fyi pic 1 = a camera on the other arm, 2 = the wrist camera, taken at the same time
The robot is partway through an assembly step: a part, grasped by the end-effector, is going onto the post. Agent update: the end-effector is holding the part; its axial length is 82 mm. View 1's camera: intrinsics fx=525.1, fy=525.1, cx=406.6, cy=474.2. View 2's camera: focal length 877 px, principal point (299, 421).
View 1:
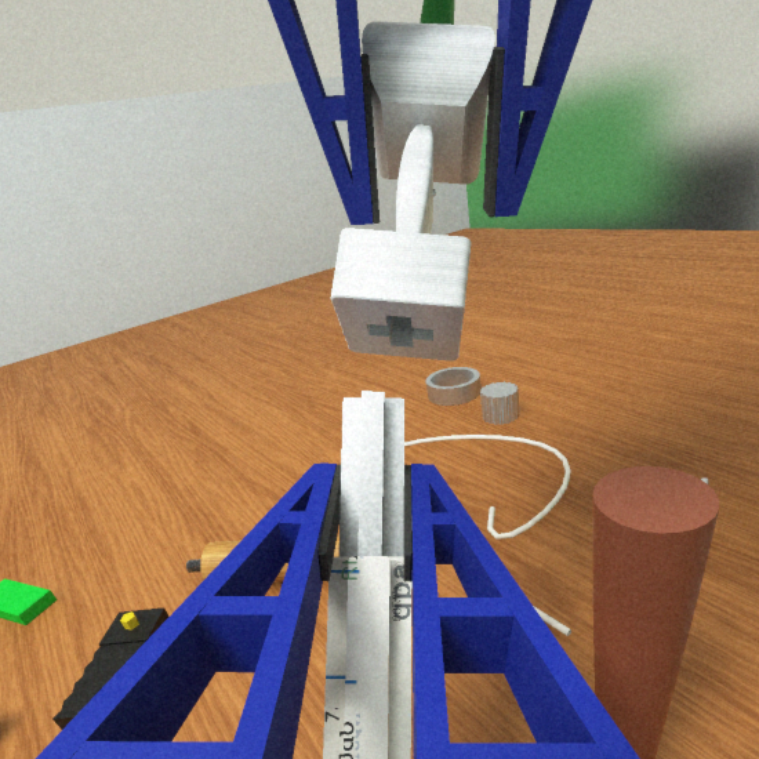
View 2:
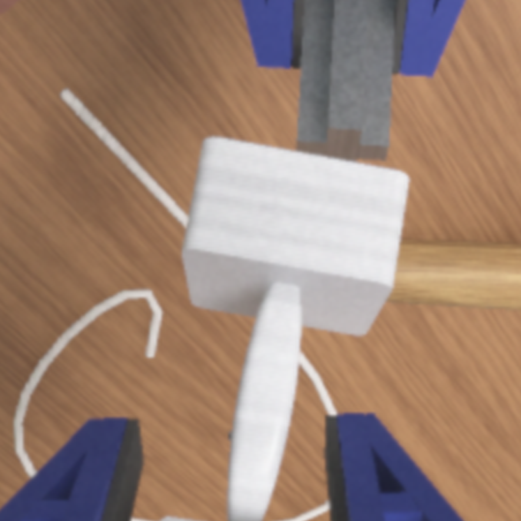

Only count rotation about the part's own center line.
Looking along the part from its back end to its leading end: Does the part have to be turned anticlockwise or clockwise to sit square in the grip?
Anticlockwise
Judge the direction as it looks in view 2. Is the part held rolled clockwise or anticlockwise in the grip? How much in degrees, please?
Clockwise, 3 degrees
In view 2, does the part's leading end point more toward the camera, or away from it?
Away
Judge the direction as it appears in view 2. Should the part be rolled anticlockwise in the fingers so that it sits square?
Yes
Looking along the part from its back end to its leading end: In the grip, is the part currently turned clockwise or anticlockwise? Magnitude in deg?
Clockwise, 3 degrees
